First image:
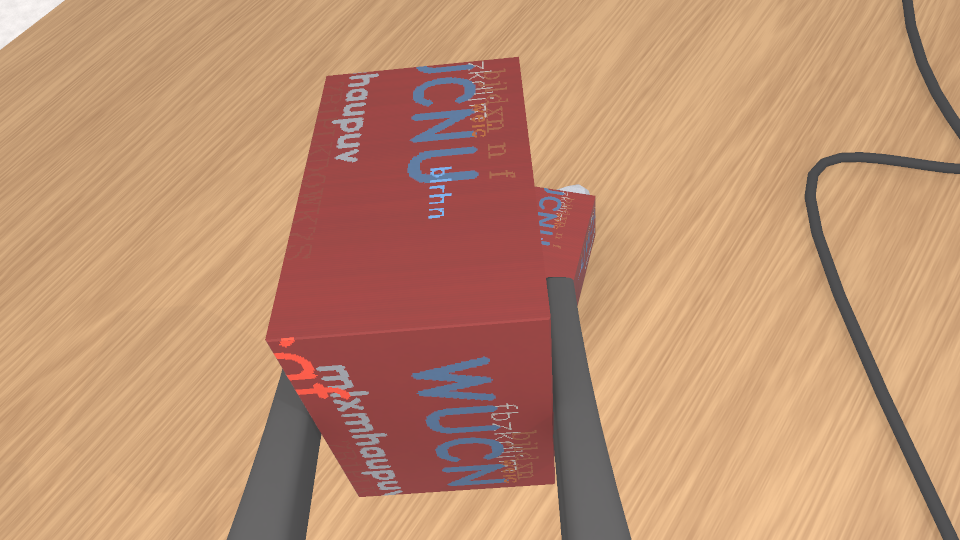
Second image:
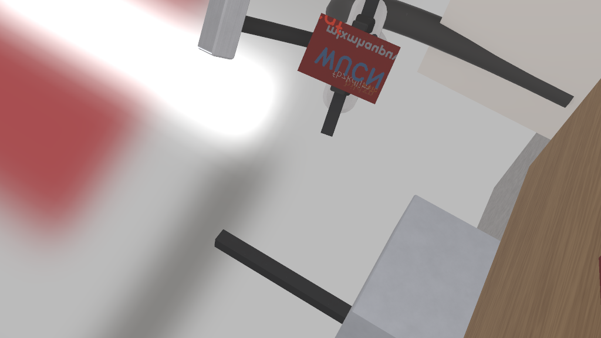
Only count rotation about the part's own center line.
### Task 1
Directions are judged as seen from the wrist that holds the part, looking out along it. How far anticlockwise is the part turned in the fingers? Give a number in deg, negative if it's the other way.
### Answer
+5

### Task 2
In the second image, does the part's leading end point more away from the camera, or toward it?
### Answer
toward

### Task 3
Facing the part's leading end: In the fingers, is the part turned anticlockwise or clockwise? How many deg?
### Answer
5° clockwise

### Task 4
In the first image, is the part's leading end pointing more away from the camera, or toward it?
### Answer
away
